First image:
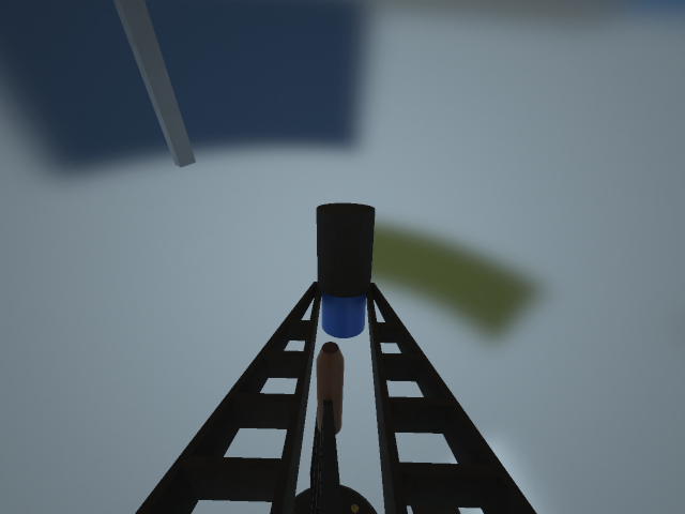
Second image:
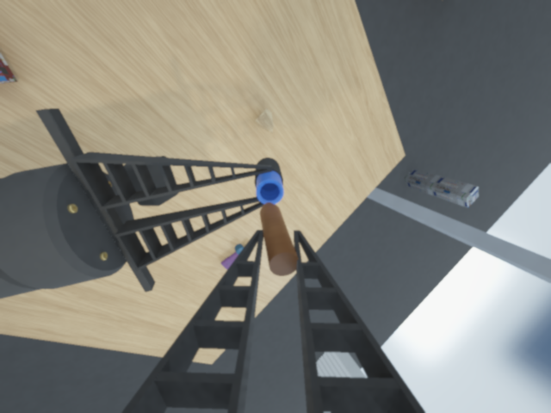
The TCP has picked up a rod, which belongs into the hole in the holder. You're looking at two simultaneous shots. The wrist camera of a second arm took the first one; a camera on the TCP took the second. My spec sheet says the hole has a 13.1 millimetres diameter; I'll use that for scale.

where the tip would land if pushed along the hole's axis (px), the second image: [268, 200]
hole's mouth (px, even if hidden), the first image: [343, 325]
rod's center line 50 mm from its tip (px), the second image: [283, 260]
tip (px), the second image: [268, 207]
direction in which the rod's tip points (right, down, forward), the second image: [-0.15, -0.44, 0.88]
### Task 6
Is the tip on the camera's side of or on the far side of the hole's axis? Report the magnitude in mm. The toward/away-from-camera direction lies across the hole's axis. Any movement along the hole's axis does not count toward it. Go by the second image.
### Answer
far side, 5.6 mm
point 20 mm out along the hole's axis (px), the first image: [342, 362]
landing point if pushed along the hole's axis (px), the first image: [330, 328]
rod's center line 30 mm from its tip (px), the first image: [329, 394]
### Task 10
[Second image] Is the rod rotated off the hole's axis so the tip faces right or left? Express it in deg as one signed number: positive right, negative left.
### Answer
-5
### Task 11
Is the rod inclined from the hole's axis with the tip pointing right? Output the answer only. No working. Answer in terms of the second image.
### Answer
no
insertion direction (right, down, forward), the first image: [0.02, -0.94, -0.35]
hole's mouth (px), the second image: [270, 192]
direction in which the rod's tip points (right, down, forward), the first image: [0.02, -0.90, -0.43]
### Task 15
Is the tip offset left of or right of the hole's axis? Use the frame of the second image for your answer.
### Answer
left
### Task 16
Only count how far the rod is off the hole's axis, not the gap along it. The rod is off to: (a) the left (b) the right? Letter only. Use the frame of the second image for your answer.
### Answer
a
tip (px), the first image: [330, 347]
